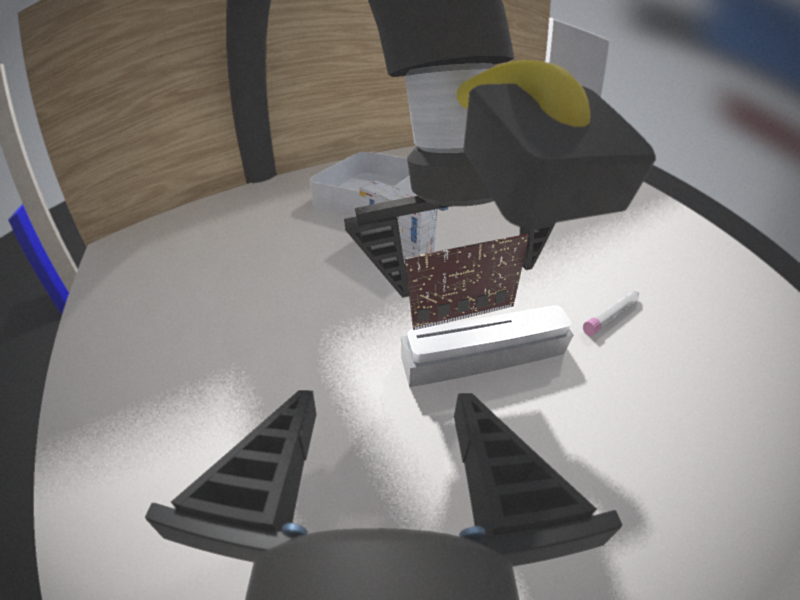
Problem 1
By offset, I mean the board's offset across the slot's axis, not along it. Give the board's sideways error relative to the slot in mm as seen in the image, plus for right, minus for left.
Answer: -3 mm
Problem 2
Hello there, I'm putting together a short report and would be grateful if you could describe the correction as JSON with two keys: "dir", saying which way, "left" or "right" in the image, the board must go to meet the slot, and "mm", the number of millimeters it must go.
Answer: {"dir": "right", "mm": 3}
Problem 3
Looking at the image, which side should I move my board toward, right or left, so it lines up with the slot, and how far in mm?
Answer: Right, 3 mm
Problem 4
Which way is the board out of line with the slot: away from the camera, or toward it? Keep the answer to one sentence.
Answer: It is out of line toward the camera.
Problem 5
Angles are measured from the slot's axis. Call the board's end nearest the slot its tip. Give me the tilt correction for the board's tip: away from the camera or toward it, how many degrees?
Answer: Toward the camera, 7°
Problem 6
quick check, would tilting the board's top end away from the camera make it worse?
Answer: no
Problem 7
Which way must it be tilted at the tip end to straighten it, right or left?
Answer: left
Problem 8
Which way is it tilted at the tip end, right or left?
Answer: right
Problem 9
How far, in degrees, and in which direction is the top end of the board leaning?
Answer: 4° to the left
